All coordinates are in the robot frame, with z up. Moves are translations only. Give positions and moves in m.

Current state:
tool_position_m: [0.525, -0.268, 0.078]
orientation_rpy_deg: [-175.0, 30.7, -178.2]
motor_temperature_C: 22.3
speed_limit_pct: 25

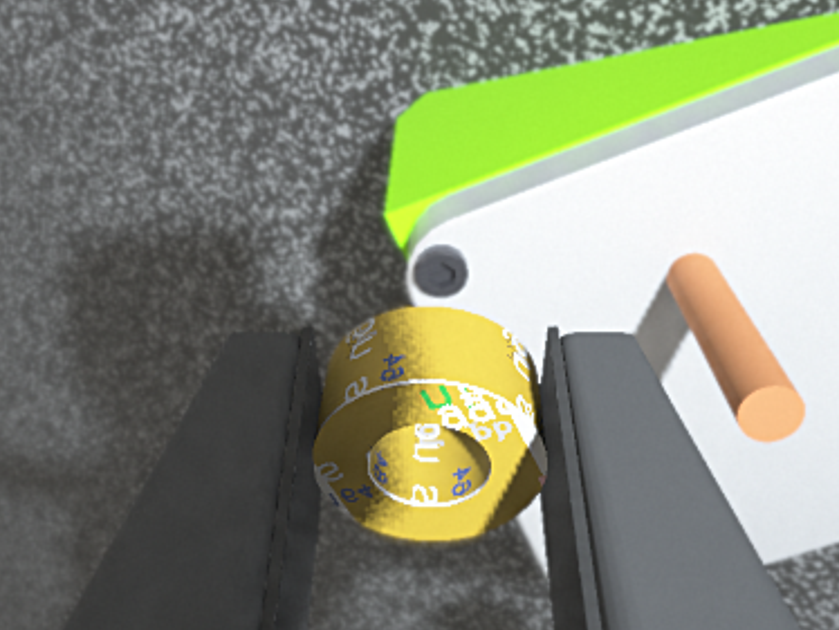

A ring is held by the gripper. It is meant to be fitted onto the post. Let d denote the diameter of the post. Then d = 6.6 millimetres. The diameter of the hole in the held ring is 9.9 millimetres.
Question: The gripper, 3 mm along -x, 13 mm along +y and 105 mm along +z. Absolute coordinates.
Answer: [0.522, -0.255, 0.183]
